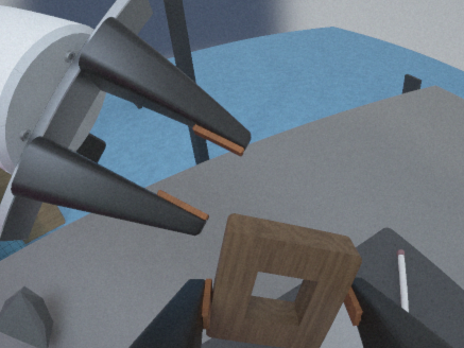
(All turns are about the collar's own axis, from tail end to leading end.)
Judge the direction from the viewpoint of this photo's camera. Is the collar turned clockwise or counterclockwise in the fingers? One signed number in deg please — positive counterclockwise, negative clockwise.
-12
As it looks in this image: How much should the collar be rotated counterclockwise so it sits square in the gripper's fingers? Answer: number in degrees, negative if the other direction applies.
12
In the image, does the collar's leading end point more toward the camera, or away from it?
away
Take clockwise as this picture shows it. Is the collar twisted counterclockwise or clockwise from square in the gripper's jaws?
clockwise
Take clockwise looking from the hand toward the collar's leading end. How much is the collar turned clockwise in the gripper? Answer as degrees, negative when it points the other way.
12
